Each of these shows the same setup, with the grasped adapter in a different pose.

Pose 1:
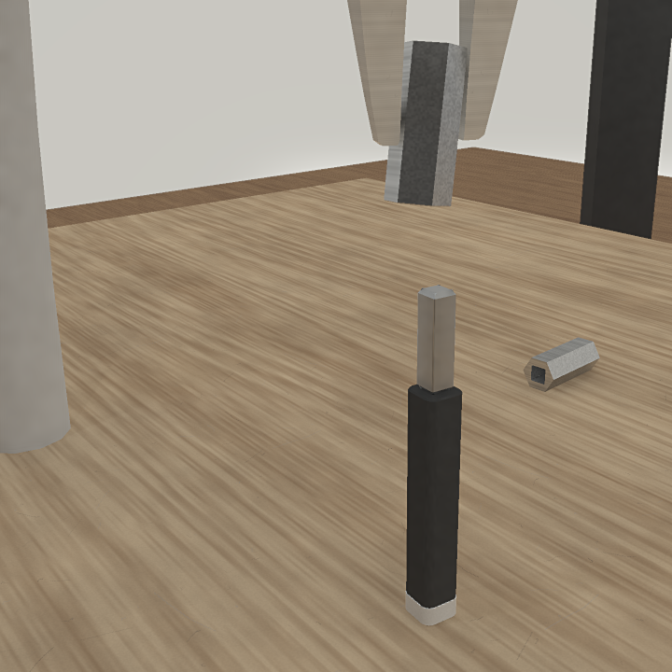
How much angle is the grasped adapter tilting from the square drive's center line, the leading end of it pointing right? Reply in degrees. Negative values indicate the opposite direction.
-5.0
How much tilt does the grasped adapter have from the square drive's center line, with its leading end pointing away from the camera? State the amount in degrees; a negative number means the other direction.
-9.3
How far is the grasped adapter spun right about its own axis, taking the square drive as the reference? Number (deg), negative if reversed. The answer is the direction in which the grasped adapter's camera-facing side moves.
-12.0
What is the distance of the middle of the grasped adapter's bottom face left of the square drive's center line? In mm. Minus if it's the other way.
+7.0

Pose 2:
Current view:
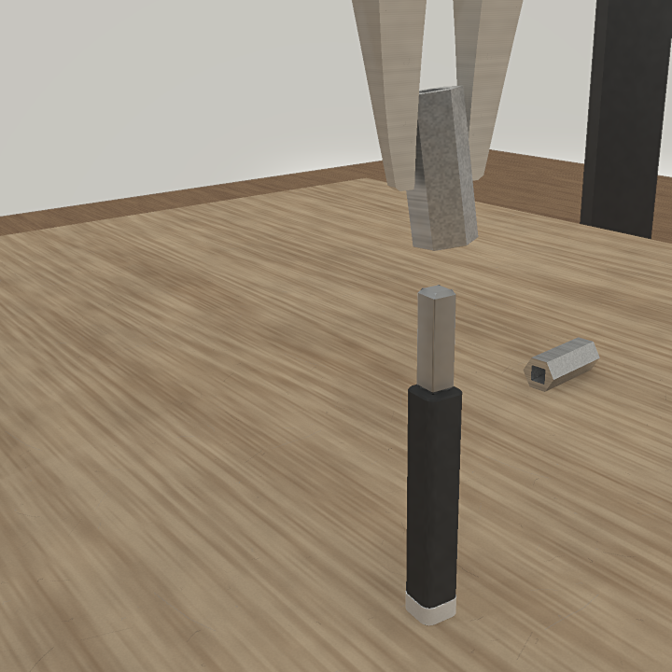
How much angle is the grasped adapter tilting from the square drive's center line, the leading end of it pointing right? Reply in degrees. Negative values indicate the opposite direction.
+7.4
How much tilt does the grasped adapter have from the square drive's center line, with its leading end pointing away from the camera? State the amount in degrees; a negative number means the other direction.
-1.1
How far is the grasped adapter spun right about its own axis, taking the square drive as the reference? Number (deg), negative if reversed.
0.0
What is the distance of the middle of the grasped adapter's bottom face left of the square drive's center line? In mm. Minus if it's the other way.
-2.5

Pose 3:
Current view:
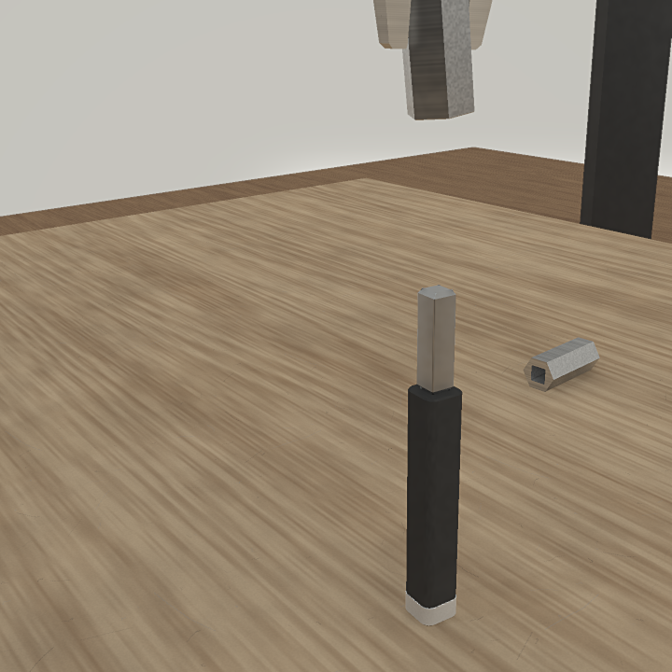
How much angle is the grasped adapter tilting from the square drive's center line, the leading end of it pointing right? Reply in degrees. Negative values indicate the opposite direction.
+5.1
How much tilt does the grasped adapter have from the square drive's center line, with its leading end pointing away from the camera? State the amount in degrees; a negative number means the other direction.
+3.7
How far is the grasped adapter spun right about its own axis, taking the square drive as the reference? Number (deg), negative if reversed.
+35.1
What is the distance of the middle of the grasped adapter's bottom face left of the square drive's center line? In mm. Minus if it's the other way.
0.0

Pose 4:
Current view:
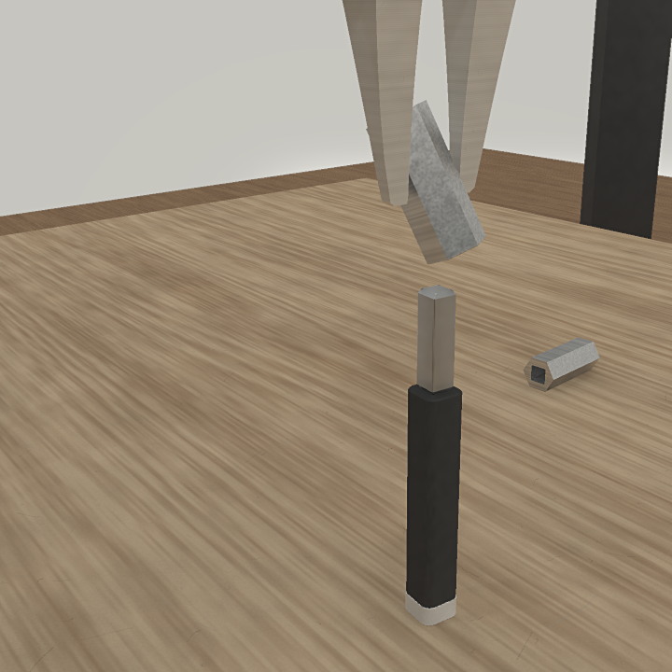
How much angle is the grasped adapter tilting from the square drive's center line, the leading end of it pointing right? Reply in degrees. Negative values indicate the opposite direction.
+25.0
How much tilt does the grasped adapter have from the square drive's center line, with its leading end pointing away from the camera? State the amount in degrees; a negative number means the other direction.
-4.9
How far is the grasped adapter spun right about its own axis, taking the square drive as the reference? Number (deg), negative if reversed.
+4.8
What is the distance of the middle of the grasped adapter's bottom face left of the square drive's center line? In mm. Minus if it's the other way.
-6.4

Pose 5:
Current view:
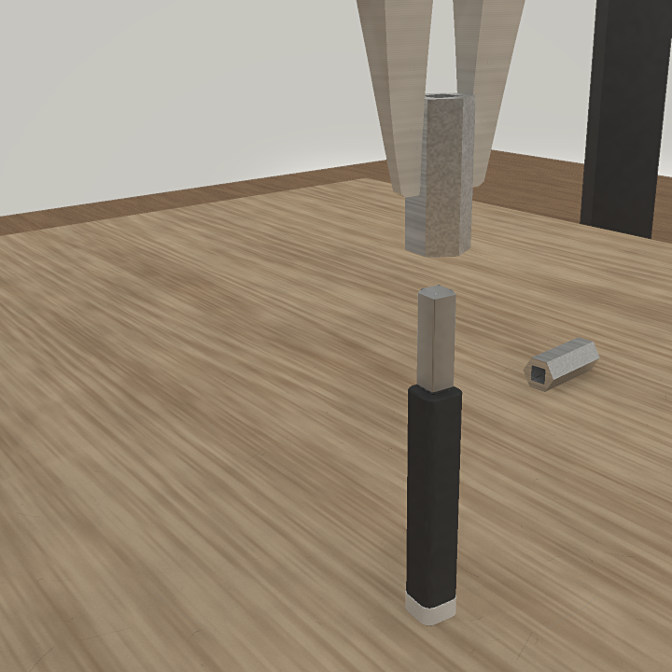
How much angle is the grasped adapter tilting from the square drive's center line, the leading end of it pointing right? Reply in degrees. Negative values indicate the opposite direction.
0.0
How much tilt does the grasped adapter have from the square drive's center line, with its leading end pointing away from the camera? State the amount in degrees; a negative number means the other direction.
0.0
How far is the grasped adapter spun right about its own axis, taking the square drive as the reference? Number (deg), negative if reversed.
0.0
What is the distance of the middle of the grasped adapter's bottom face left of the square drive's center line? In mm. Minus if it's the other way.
0.0

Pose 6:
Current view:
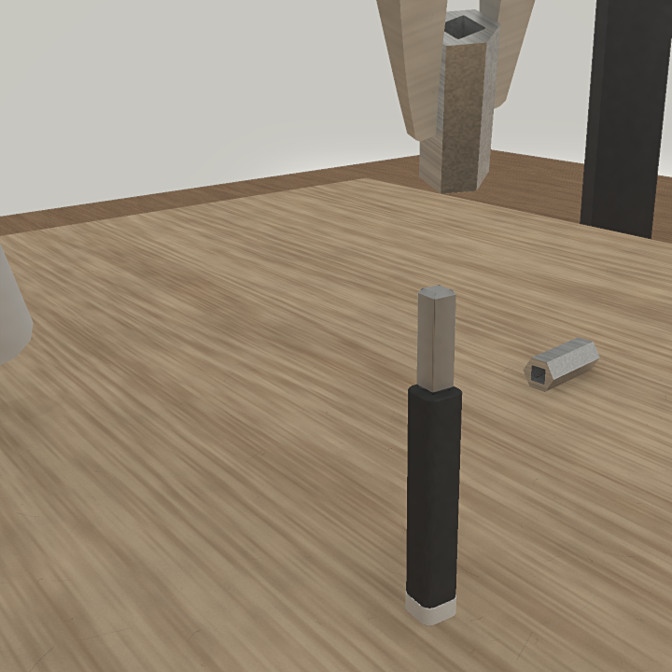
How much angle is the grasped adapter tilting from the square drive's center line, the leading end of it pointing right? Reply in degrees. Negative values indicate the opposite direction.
-0.8
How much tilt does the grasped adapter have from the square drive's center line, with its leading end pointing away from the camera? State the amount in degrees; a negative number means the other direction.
+26.0
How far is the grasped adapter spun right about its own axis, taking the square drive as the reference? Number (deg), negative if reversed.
+0.3
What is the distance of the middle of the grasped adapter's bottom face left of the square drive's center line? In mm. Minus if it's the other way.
-4.6

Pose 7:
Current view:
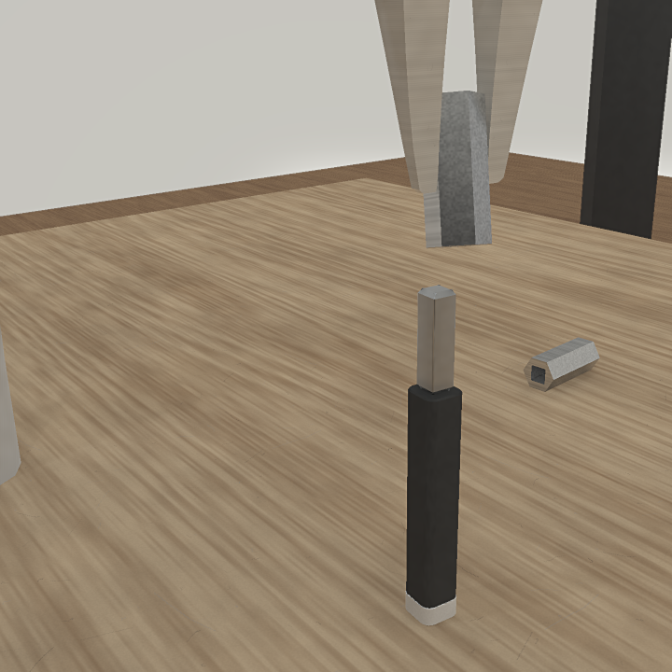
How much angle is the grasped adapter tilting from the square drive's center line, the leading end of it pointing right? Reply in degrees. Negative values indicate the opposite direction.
+4.3
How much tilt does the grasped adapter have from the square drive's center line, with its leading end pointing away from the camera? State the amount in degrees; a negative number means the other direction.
-14.8
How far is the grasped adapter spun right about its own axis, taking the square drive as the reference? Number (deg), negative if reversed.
-9.4
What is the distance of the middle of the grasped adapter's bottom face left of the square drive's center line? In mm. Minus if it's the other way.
-6.9

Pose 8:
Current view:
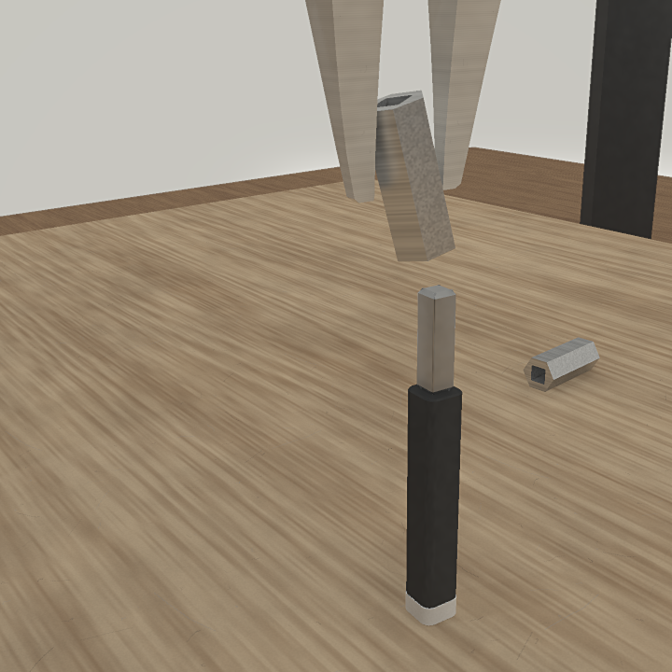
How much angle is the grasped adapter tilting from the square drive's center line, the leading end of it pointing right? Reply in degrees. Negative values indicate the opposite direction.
+12.7
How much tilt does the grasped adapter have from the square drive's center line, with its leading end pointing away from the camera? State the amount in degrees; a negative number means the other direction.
+7.0
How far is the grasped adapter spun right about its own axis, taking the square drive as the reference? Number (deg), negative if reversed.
+25.4
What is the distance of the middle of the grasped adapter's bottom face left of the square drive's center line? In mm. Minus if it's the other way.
+3.9
